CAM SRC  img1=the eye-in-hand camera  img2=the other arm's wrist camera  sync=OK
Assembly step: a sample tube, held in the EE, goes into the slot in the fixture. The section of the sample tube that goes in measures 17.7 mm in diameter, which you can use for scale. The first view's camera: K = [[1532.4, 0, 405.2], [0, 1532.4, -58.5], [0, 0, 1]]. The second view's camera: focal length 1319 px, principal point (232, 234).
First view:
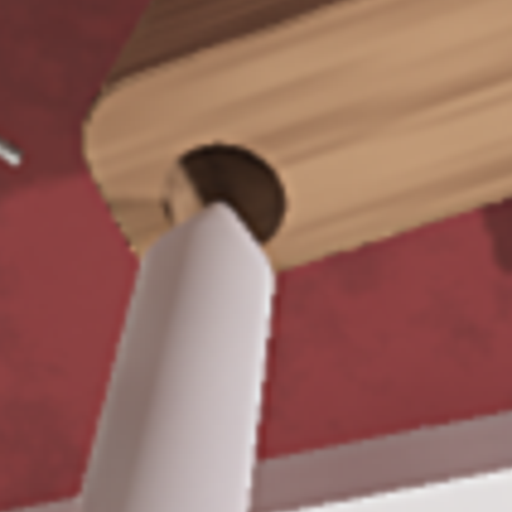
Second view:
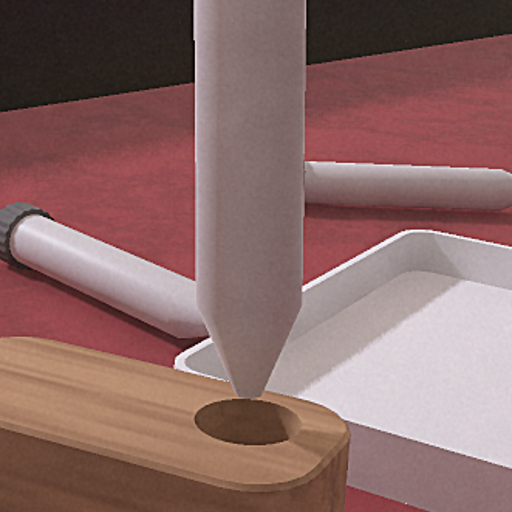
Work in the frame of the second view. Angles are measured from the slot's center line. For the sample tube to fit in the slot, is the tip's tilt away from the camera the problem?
No

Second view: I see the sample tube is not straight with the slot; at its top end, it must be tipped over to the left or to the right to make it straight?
It must be tipped to the right.

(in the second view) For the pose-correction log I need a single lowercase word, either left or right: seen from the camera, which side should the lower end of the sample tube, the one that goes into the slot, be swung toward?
left

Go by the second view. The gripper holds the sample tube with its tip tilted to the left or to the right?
The tip is tilted to the right.
